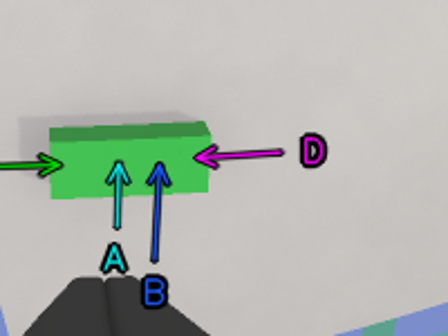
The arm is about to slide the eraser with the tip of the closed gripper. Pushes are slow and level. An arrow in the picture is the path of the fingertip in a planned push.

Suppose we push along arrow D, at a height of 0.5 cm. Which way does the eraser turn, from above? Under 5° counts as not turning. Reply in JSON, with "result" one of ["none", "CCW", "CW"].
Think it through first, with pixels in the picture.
The push goes from (280, 152) to (197, 157).
In the picture, it goes mostly left.
The center of mass is at (129, 160).
The push's line passes through the center of mass.
Pushing left, through the center of mass, slides it with almost no turn.
Answer: {"result": "none"}
